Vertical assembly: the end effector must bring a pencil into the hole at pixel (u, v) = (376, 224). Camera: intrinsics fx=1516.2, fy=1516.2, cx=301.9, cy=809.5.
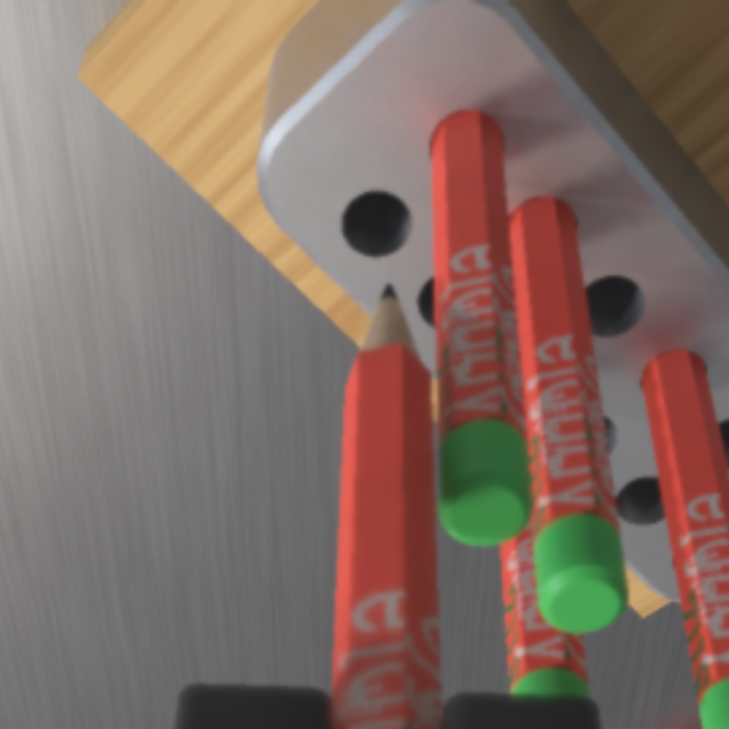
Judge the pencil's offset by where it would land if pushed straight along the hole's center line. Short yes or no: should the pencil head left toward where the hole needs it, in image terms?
Yes

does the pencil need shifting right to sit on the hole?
no

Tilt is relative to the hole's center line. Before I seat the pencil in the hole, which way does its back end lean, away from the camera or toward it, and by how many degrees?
Toward the camera, by 3 degrees.

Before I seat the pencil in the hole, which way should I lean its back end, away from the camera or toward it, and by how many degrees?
Away from the camera, by 3 degrees.

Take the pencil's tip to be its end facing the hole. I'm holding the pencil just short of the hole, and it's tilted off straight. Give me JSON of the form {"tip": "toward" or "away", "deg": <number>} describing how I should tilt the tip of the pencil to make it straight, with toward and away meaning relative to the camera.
{"tip": "toward", "deg": 3}

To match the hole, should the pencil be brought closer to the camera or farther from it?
Farther

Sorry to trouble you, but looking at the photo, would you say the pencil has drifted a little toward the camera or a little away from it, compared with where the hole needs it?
toward
